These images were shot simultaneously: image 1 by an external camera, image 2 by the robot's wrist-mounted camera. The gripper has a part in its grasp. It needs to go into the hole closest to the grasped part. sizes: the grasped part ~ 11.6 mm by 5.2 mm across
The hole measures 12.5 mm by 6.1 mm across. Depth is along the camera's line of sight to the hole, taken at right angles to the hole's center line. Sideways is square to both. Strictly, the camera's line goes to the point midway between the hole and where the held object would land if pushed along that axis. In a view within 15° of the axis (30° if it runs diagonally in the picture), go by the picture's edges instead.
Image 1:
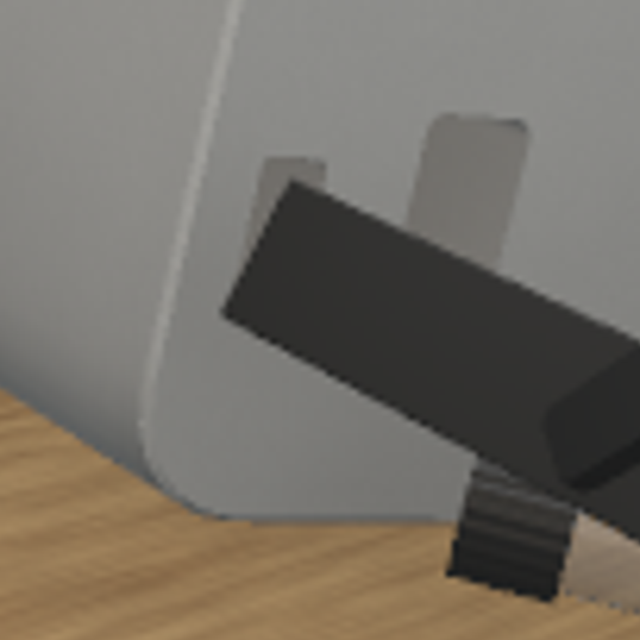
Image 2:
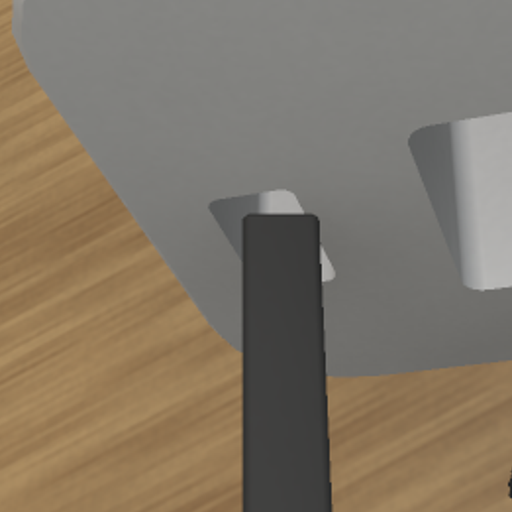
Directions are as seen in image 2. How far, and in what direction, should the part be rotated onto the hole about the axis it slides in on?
18 degrees counterclockwise
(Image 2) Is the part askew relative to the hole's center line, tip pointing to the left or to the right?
left
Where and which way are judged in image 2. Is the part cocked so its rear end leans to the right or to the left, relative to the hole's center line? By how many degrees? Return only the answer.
right, 2°
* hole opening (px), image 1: [278, 238]
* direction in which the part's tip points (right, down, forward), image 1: [-0.49, -0.32, 0.81]
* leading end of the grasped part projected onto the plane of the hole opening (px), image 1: [273, 255]
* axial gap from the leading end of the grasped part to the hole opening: 0.2 mm
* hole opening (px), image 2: [274, 242]
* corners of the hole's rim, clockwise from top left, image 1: [264, 154], [329, 160], [291, 319], [227, 315]
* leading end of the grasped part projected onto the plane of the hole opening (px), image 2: [278, 252]
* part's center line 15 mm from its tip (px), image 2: [283, 455]
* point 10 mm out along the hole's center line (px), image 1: [360, 278]
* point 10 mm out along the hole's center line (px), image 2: [272, 371]
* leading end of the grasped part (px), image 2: [278, 254]
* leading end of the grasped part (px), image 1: [275, 256]
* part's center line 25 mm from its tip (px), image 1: [497, 369]
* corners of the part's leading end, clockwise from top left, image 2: [242, 210], [319, 210], [311, 295], [241, 295]
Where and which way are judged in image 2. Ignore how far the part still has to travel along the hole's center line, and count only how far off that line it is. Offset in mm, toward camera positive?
-1.4 mm
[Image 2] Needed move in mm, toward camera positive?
1.4 mm
